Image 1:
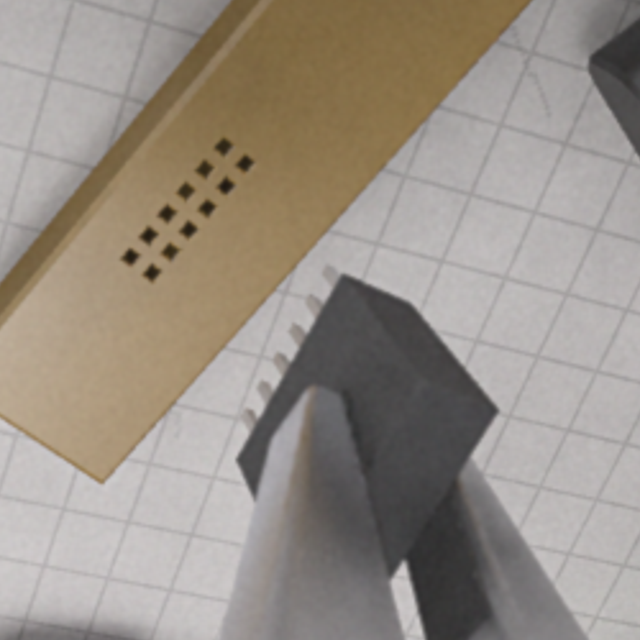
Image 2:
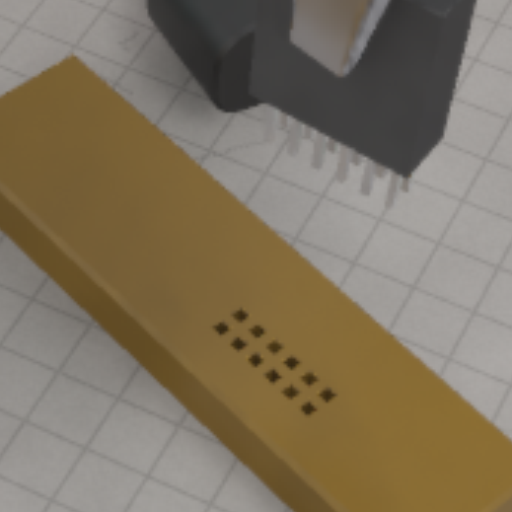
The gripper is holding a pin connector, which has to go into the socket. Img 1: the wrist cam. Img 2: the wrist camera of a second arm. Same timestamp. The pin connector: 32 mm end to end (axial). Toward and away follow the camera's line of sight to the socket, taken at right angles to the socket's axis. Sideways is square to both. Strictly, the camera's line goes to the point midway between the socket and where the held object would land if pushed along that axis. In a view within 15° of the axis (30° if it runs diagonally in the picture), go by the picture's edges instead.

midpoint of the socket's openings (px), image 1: (187, 211)
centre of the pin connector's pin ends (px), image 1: (301, 349)
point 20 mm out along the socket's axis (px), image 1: (222, 272)
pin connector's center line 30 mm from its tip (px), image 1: (389, 492)
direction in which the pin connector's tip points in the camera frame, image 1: [-0.14, -0.45, 0.88]
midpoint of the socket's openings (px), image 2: (273, 360)
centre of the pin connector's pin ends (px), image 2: (336, 164)
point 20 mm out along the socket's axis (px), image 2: (288, 264)
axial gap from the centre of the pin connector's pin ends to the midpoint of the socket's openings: 32.6 mm
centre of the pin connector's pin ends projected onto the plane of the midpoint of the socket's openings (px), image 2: (307, 331)
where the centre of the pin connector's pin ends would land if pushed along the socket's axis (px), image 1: (234, 239)
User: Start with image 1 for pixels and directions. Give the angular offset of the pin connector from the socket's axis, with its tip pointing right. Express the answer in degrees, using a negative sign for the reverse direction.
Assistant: 0
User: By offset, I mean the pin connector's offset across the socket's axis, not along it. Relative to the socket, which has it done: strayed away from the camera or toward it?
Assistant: away
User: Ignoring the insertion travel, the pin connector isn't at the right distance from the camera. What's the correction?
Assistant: Bring it closer to the camera.
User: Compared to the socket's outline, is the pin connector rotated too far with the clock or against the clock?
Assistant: against
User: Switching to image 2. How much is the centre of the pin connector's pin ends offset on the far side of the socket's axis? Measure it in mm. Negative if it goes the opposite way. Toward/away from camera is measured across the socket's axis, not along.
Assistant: 5.9
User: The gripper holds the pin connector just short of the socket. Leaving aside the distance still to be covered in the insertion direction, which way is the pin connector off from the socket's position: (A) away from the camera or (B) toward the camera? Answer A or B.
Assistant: A
